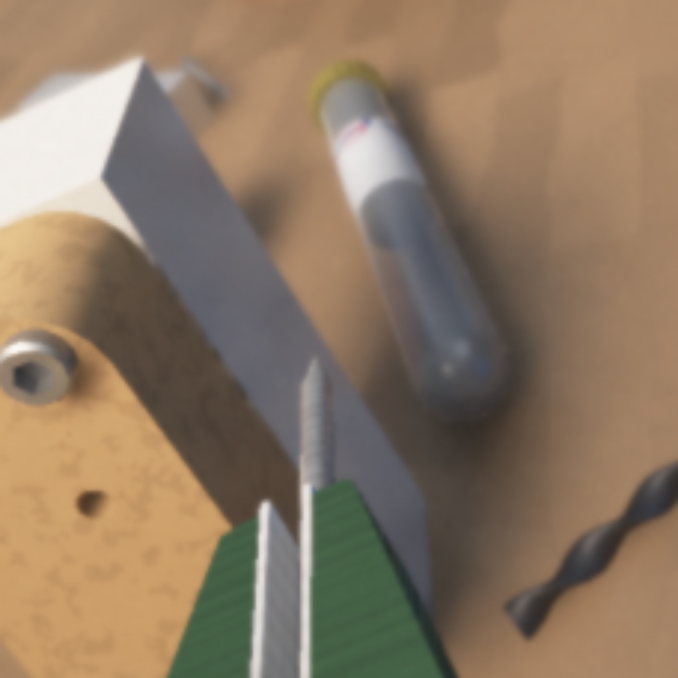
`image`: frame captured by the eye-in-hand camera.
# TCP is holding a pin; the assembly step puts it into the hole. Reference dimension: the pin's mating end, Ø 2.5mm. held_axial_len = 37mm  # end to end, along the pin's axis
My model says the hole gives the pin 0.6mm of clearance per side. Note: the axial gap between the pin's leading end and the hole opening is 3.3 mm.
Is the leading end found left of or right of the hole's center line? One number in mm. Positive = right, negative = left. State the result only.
17.2

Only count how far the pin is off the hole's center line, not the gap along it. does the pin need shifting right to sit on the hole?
no

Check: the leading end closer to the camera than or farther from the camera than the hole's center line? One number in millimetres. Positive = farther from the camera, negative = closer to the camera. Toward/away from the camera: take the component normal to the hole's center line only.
-23.4

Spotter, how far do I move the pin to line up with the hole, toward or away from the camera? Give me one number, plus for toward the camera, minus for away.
-23.4 mm

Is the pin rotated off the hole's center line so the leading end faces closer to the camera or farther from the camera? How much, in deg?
Farther, 7 deg

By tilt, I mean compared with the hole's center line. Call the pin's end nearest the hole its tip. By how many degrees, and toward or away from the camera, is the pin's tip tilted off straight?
7 degrees, away from the camera.
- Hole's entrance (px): (95, 504)
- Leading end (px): (317, 358)
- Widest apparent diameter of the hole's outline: 40 px
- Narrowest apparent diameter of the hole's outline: 29 px
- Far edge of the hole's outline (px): (93, 519)
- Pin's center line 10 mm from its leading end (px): (317, 441)
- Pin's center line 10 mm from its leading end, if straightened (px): (314, 454)
